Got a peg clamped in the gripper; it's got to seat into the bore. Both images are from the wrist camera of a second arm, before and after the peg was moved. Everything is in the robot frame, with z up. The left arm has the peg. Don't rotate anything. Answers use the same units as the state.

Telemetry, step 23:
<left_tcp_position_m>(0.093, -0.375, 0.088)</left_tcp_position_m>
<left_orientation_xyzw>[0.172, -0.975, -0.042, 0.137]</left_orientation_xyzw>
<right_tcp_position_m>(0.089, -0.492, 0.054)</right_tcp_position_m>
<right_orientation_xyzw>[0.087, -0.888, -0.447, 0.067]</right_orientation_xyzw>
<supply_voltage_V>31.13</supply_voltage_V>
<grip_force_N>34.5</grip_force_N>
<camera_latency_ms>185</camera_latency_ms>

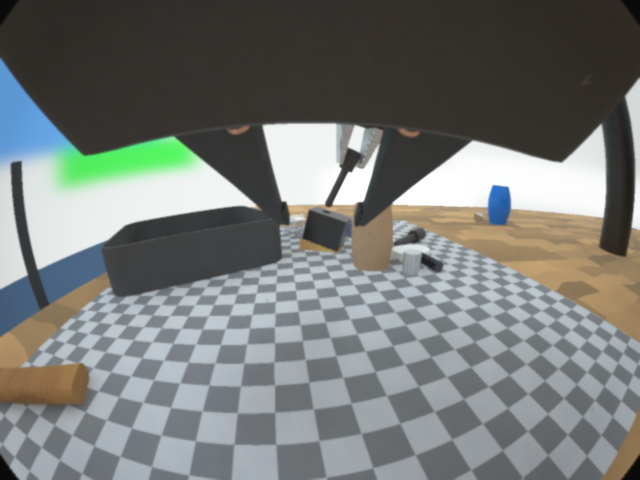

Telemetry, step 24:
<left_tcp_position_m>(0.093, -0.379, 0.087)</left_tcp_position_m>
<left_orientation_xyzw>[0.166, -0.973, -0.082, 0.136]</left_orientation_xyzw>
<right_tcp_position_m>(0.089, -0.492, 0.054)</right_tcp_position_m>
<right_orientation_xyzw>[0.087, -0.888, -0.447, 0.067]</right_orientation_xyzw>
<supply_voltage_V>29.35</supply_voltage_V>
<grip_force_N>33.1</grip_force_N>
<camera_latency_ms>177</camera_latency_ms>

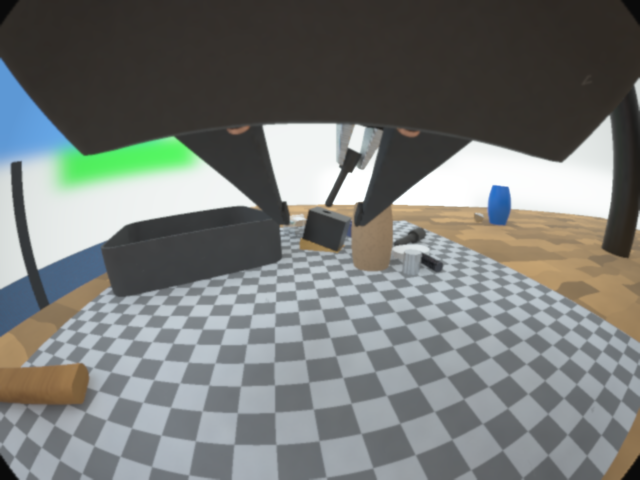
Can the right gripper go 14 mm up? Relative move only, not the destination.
(0.000, 0.000, 0.014)
